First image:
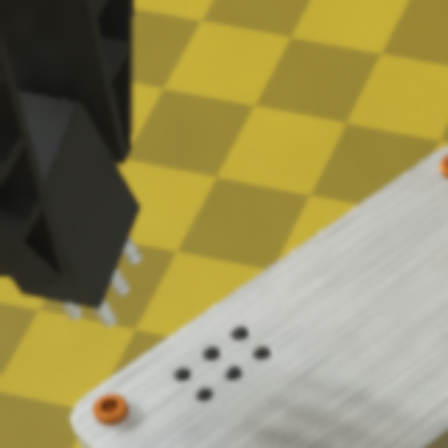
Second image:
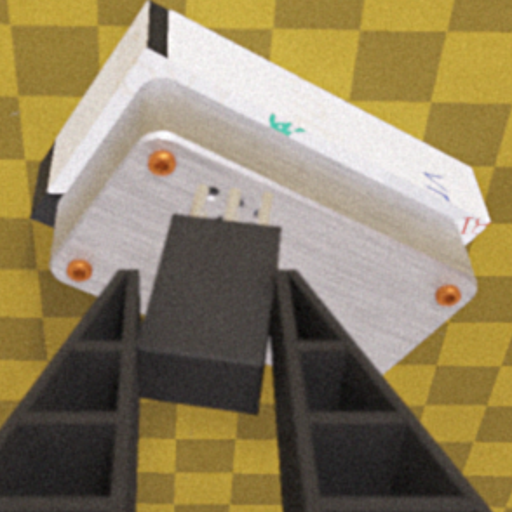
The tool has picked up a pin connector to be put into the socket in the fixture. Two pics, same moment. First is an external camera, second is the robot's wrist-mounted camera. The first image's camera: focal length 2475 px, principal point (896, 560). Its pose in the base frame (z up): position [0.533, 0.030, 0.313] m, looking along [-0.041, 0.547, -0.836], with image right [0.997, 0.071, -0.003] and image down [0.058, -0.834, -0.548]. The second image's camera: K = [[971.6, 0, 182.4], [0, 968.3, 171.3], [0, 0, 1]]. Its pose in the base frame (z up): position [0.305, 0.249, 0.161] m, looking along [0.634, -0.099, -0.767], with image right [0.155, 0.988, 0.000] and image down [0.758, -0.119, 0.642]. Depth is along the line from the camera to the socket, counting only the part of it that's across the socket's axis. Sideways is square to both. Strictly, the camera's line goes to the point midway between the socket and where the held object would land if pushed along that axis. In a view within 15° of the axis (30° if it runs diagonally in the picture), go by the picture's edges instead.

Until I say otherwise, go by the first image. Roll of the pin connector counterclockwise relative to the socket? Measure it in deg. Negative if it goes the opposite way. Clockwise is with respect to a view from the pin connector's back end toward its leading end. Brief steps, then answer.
Across its leading end, its midline runs from (89, 321) to (118, 249)
Matched to the socket, that would run from (71, 312) to (136, 258)
So it's rolled about 31° counterclockwise
So: 31

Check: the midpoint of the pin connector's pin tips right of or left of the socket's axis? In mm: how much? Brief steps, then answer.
Leading end at (104, 285), socket at (222, 362)
Gap along the axis ≈ 13.4 mm
Pushed straight in, it lands at (129, 345)
Its miss has a component of 80.3 px left
Scale that way ≈ 7.22 px/mm
Offset = 80.3 / 7.22 = 11.1 mm
So: Left, 11.1 mm

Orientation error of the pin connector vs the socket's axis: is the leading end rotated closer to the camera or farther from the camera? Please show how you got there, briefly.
Leading end at (104, 285)
20 mm back along its center line: (55, 209)
If it were straight, that would be at (63, 187)
The difference has a component of 16.3 px closer to the camera
At about 5.57 px/mm, that's 16.3 / 5.57 = 2.9 mm
Its back end leans asin(2.9 / 20) = 8° that way, so its leading end points farther from the camera
So: Farther

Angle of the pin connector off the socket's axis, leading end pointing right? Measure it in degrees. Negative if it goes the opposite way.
5

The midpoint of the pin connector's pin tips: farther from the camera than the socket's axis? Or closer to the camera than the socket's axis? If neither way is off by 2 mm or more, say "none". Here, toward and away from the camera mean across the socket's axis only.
Farther

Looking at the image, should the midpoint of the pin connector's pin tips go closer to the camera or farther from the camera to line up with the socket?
Closer

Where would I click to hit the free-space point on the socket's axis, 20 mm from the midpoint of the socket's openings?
(188, 271)

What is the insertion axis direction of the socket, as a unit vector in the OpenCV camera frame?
[0.00, 0.55, 0.84]

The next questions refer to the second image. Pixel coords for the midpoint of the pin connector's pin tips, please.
(234, 204)

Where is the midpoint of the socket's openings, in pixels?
(228, 213)

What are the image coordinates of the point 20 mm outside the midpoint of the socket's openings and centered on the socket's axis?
(233, 296)

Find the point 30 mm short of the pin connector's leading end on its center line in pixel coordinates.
(204, 353)

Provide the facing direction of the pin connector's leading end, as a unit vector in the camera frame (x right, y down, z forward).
[0.17, -0.64, 0.74]

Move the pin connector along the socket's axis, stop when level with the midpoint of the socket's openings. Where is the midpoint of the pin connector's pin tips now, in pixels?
(230, 151)

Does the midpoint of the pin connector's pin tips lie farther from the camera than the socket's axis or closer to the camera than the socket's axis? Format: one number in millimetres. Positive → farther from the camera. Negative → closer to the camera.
-14.1
